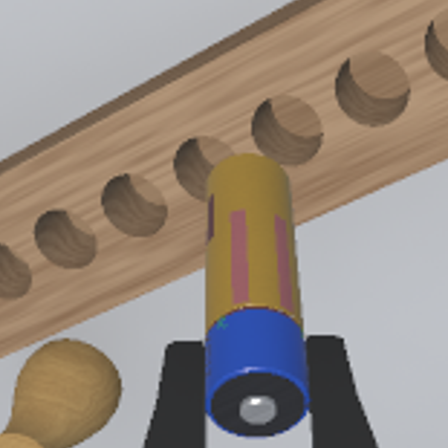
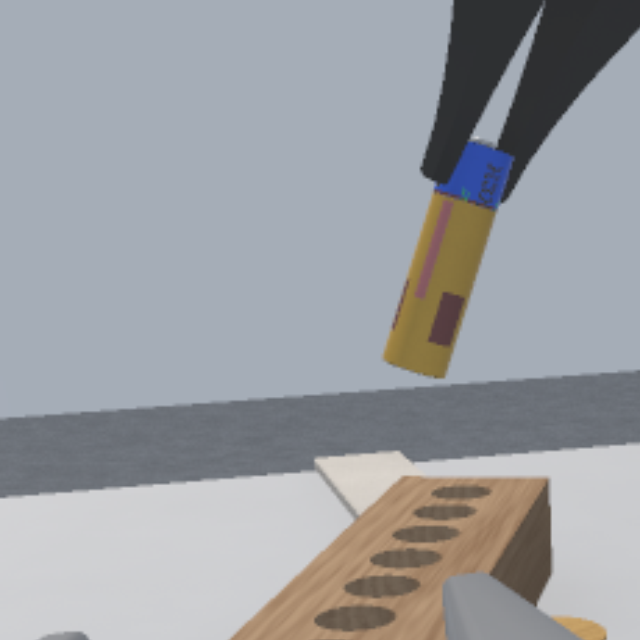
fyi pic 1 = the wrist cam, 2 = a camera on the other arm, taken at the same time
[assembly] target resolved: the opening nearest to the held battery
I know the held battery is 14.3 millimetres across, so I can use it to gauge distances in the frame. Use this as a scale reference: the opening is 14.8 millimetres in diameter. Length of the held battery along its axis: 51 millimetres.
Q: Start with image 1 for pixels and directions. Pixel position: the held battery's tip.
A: (248, 187)
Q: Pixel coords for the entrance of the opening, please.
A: (286, 131)
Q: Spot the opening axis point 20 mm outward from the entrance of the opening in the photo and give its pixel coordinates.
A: (263, 169)
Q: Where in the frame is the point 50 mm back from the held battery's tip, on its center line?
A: (258, 406)
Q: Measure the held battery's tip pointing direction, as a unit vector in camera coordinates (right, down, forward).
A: [-0.10, -0.72, 0.69]
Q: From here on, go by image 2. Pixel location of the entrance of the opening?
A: (426, 533)
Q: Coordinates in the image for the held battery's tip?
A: (413, 369)
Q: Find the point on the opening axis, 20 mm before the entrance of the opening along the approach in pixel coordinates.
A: (422, 442)
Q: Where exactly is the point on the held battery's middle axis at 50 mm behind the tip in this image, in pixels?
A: (482, 146)
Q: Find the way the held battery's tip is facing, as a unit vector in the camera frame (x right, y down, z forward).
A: [-0.29, 0.95, 0.05]
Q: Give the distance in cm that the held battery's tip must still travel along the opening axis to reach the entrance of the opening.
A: 3.5 cm
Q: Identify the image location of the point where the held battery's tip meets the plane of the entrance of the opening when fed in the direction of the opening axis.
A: (419, 530)
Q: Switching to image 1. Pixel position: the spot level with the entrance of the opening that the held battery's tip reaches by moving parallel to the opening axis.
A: (292, 117)
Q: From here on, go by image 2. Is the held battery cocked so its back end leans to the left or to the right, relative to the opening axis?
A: Right
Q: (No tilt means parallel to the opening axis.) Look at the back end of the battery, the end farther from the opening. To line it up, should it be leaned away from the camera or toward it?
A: Toward it
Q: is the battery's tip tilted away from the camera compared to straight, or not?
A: no
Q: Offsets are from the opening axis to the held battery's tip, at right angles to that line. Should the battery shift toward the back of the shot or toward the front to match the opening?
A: Toward the front
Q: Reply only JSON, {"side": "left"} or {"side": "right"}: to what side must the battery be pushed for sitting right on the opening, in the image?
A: {"side": "right"}
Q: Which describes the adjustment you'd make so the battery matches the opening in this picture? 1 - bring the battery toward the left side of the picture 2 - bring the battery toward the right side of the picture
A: 2
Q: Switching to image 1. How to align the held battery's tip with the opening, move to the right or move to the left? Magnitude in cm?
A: Left, 0.1 cm
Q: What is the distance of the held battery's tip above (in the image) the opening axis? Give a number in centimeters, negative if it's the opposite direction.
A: 0.3
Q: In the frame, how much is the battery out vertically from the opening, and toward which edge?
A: 3 mm, toward the top edge
